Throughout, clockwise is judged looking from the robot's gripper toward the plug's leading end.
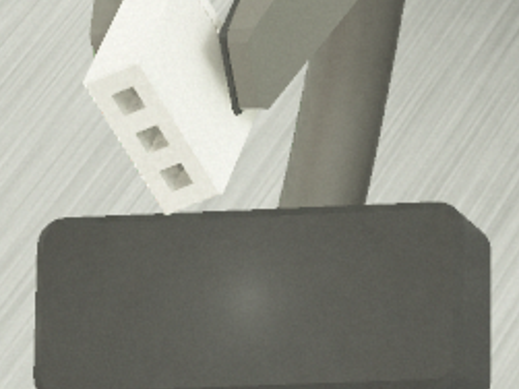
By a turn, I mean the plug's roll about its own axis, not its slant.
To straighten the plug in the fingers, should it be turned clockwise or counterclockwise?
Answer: Counterclockwise
